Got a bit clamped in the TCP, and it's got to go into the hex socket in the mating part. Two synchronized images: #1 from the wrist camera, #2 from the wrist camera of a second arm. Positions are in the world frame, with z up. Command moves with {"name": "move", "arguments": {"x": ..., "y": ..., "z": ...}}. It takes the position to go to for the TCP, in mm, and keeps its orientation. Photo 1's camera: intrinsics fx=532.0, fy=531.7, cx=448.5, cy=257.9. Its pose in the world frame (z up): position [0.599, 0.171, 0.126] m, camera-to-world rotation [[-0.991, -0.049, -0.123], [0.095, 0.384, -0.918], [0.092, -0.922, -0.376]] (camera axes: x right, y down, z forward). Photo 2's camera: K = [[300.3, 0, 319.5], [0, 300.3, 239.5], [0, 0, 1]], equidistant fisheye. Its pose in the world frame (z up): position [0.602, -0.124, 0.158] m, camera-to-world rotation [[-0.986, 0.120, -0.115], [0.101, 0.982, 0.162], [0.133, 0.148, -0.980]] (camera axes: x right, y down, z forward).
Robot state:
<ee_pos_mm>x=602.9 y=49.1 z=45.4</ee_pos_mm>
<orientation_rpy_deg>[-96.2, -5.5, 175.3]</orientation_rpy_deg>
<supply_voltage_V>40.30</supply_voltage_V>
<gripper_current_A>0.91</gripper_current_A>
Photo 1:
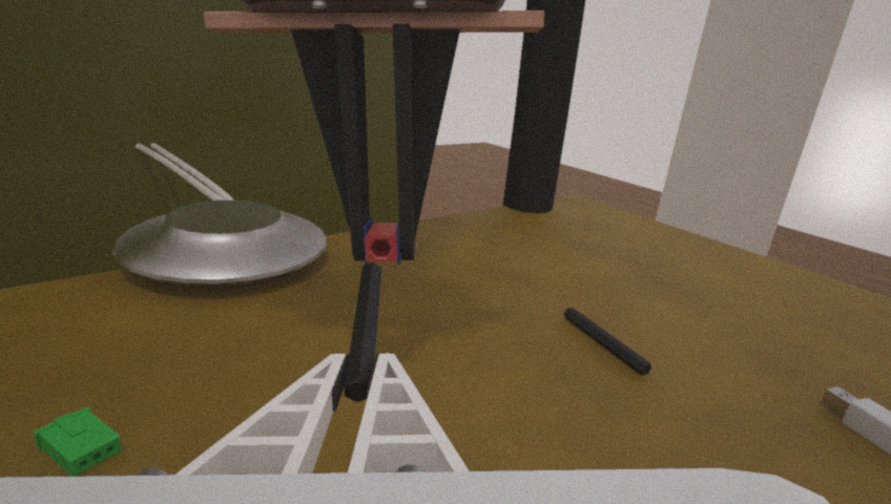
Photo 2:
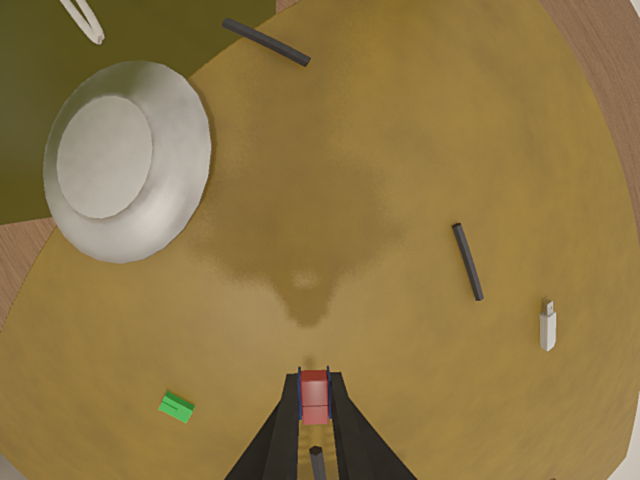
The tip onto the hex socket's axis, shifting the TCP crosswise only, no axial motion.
{"name": "move", "arguments": {"x": 602.5, "y": 49.0, "z": 47.0}}
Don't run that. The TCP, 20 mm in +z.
{"name": "move", "arguments": {"x": 602.9, "y": 49.1, "z": 65.4}}
